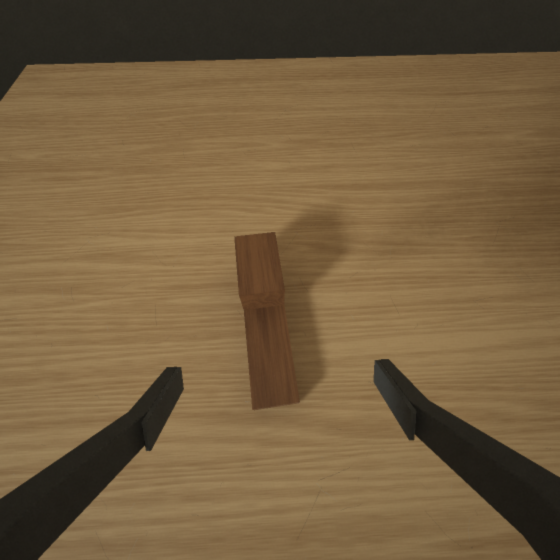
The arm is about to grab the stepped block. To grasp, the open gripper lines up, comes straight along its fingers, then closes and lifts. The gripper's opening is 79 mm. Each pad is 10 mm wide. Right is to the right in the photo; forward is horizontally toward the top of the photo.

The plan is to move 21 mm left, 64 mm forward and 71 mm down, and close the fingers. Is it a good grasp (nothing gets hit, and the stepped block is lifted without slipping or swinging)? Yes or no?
Yes
